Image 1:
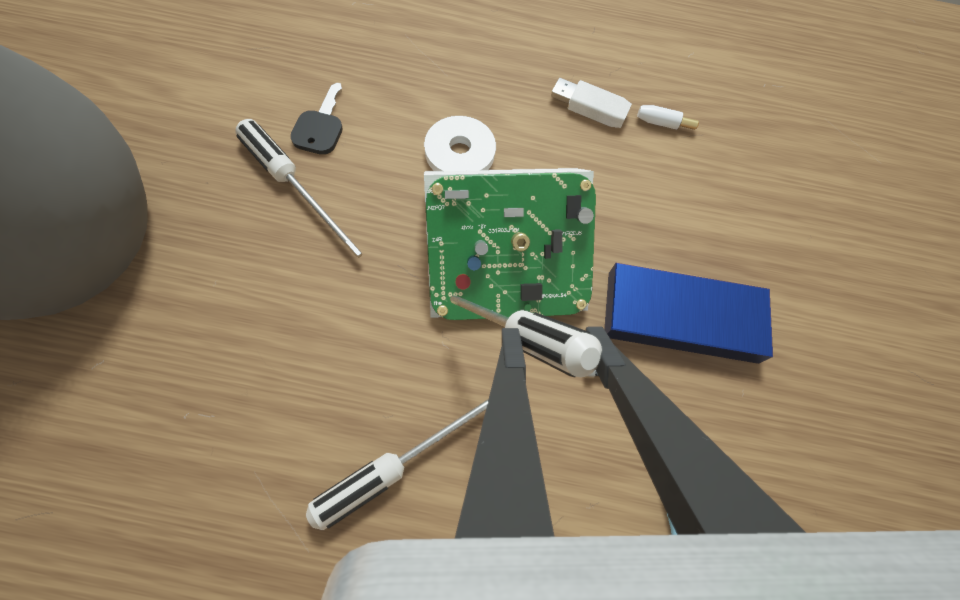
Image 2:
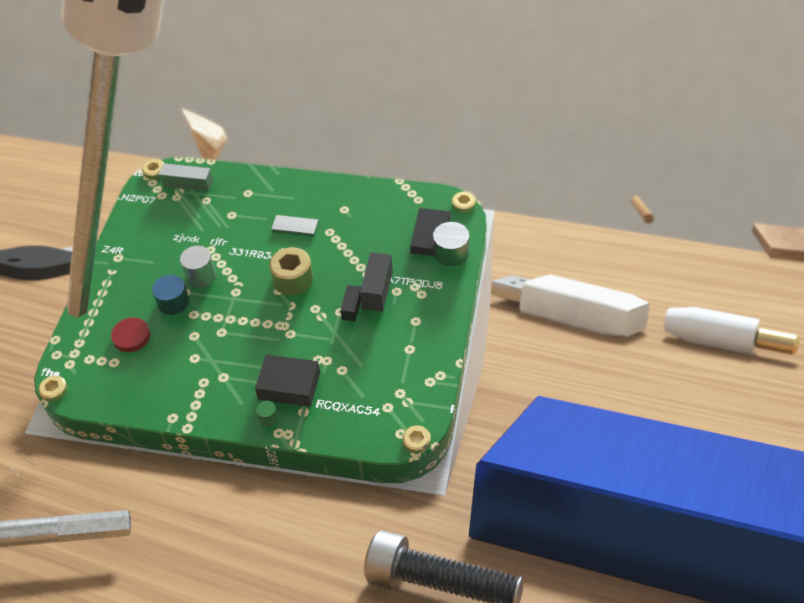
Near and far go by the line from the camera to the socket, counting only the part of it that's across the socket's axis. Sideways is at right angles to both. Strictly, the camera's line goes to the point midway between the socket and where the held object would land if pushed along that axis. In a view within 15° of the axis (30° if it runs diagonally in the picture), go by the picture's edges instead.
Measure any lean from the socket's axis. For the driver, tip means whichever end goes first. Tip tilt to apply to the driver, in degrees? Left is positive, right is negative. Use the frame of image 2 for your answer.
-19.2°

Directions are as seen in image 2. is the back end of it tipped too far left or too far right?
right

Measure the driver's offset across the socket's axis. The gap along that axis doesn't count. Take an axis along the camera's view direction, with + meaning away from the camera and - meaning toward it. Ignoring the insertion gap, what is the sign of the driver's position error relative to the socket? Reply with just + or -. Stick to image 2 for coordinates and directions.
-

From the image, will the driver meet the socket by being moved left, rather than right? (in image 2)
No

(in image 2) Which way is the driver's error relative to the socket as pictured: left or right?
Left

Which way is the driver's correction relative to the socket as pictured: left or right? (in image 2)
Right
